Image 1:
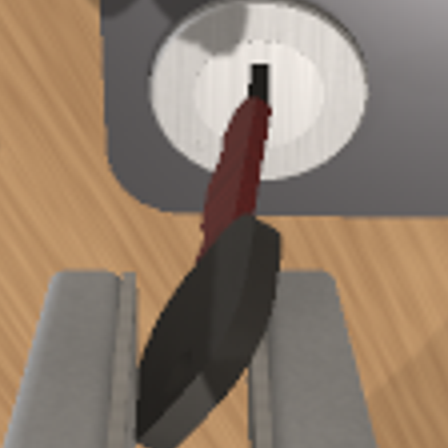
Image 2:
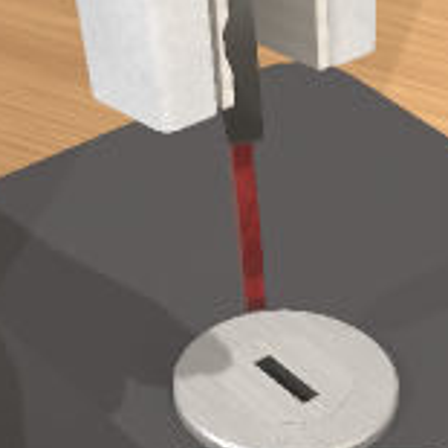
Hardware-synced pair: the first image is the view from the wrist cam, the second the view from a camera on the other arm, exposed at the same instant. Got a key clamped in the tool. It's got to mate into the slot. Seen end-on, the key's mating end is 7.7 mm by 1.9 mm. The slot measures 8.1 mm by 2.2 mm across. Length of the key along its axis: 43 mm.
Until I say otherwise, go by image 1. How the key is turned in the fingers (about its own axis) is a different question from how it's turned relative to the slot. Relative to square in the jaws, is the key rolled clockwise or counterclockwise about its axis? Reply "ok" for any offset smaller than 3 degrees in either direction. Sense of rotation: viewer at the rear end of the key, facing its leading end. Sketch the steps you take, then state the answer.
Across its leading end, its midline runs from [238, 106] to [254, 115]
Square in the fingers, that would run from [237, 110] to [256, 111]
So it's rolled about 32° clockwise
Answer: clockwise
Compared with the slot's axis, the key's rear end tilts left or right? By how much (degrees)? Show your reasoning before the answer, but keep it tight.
Leading end at [246, 110]
30 mm back along its center line: [208, 305]
If it were straight, that would be at [244, 307]
The difference has a component of 36.1 px left
At about 11.63 px/mm, that's 36.1 / 11.63 = 3.1 mm
Its rear end leans asin(3.1 / 30) = 6° that way, so its leading end points right
Answer: left, 6 degrees
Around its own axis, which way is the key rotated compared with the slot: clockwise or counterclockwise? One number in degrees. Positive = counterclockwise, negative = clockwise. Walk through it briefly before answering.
Across its leading end, its midline runs from [238, 106] to [254, 115]
Matched to the slot, that would run from [237, 110] to [256, 111]
So it's rolled about 32° clockwise
Answer: -32
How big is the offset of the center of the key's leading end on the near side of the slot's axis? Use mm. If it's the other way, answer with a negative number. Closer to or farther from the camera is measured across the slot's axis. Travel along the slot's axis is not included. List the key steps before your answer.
Image 1: leading end at [246, 110], slot at [259, 95]
Image 2: leading end at [254, 302], slot at [286, 379]
Let g be the gap along the axis, d the offset away from image 1's camera, and s the offset to the right in image 1
s ≈ -1.3 mm
In image 1 it looks 1.5 mm out along the axis: 0.56 g + 0.83 d + 0.01 s = 1.5
In image 2 it looks 7.6 mm out along the axis: 0.76 g - 0.49 d + 0.44 s = 7.6
Solving: g = 8.3 mm, d = -3.8 mm
Answer: +3.8
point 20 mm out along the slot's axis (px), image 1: [259, 210]
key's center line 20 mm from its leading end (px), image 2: [240, 144]
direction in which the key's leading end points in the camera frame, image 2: [0.04, 0.73, 0.68]
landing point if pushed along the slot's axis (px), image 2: [253, 366]
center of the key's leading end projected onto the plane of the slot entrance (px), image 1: [247, 65]
